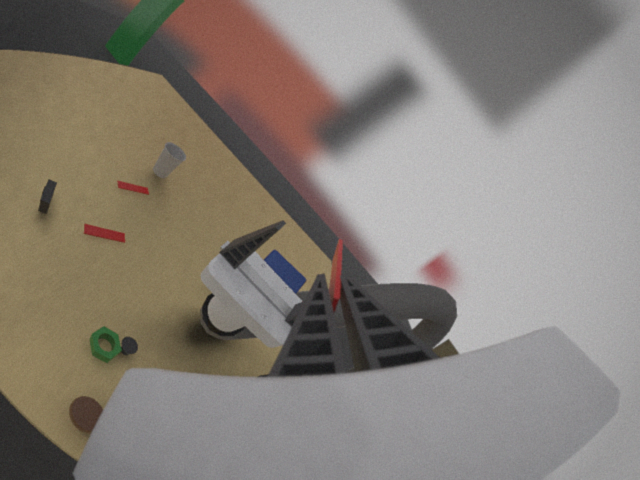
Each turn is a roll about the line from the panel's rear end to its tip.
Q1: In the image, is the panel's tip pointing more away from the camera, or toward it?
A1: Away
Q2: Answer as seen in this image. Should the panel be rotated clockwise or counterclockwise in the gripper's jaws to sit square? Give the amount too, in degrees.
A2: Counterclockwise, 15°
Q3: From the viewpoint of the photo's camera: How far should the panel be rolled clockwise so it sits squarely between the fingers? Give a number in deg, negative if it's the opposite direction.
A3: -15
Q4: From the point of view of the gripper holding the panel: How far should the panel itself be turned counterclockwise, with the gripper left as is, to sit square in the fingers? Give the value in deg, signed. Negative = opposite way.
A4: 15
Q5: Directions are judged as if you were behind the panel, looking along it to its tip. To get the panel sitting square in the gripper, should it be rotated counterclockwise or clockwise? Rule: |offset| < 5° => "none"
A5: Counterclockwise
